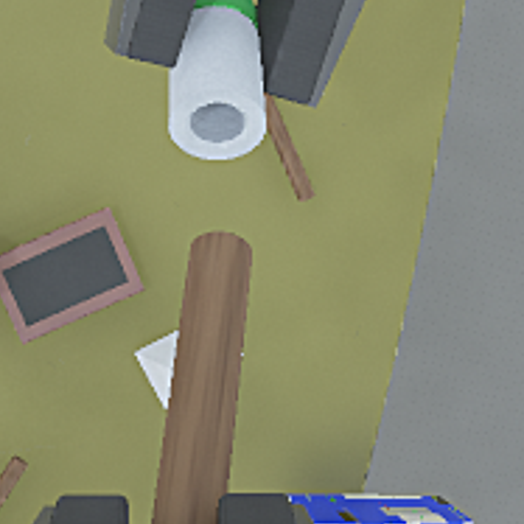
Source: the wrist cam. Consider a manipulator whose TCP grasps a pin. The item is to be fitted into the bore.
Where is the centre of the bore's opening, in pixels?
(217, 126)
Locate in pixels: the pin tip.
(221, 248)
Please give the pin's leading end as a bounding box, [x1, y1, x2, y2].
[193, 231, 249, 264]
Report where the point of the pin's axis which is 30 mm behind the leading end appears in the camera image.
(196, 449)
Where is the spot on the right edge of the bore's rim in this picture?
(245, 125)
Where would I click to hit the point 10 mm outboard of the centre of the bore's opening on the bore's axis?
(219, 169)
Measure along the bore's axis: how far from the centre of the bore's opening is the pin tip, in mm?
28 mm
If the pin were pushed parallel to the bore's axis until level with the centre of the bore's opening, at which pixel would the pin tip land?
(217, 115)
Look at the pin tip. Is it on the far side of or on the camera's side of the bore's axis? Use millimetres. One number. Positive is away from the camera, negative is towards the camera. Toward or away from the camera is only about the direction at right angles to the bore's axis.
-2
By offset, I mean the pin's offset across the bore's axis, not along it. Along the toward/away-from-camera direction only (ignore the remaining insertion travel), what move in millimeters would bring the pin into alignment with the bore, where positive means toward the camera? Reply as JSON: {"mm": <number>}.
{"mm": -2}
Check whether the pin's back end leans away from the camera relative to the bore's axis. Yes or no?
Yes
